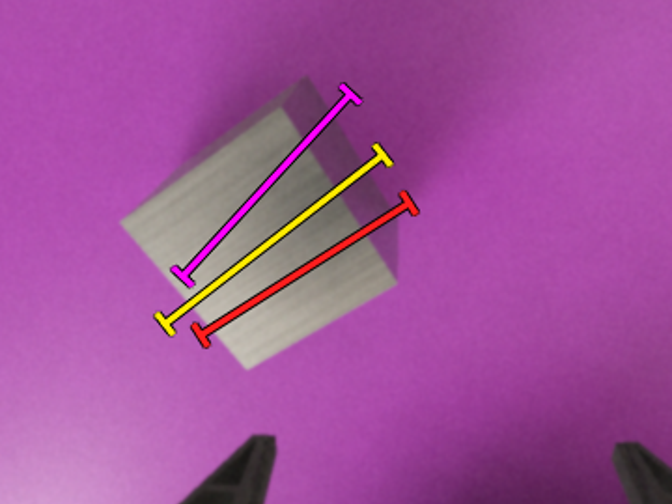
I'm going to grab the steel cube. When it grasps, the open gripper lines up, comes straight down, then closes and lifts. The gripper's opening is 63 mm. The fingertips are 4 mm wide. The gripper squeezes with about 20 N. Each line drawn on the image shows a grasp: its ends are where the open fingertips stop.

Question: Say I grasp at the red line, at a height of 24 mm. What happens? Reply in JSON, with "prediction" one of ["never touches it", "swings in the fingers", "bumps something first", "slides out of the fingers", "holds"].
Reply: {"prediction": "holds"}
